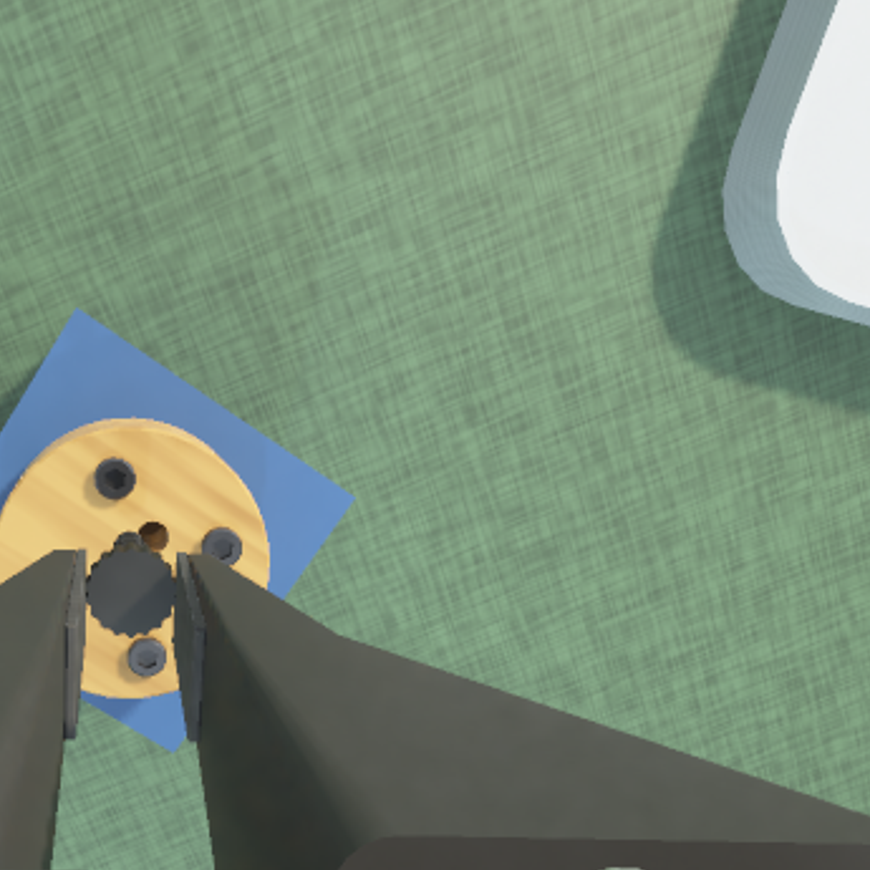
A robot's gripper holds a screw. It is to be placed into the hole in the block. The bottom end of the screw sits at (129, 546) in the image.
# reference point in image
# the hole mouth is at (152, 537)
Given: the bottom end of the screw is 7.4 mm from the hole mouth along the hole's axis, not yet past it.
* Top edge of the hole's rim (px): (152, 521)
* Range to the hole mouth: 15.6 cm
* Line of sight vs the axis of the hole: 12°
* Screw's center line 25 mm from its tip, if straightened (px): (134, 586)
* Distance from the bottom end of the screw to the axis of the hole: 4.0 mm
